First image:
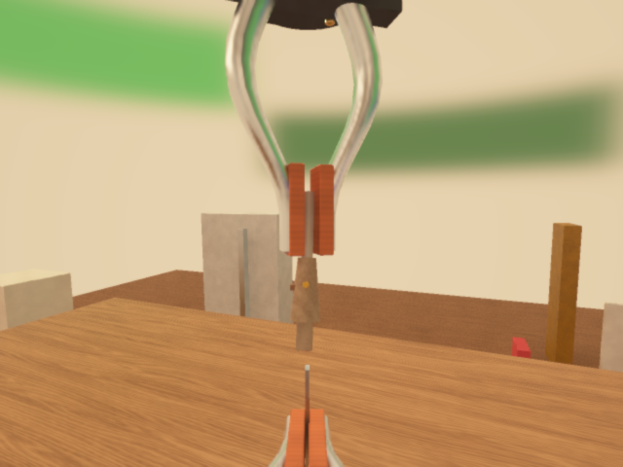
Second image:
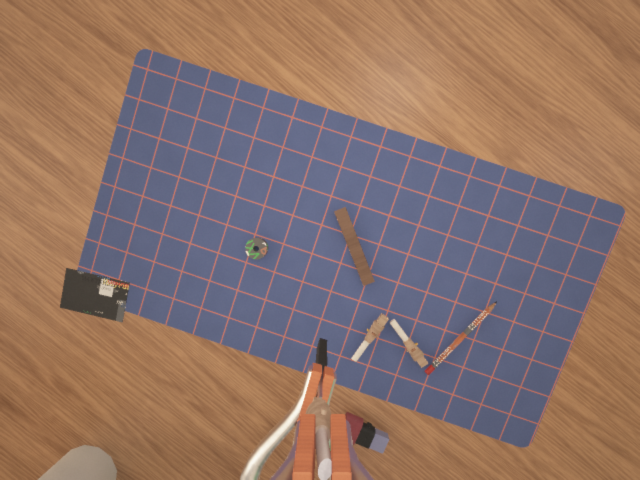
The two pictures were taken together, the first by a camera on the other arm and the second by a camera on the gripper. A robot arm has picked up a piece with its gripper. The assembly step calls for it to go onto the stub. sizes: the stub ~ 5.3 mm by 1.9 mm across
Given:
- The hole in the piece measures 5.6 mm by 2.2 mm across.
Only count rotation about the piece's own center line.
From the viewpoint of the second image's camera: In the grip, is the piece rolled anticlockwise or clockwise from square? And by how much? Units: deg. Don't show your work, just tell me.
clockwise, 17°
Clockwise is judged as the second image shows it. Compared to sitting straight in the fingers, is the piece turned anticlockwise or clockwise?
clockwise
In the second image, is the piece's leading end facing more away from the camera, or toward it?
away
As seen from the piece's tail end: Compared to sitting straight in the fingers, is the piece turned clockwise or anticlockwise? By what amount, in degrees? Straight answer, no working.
clockwise, 17°
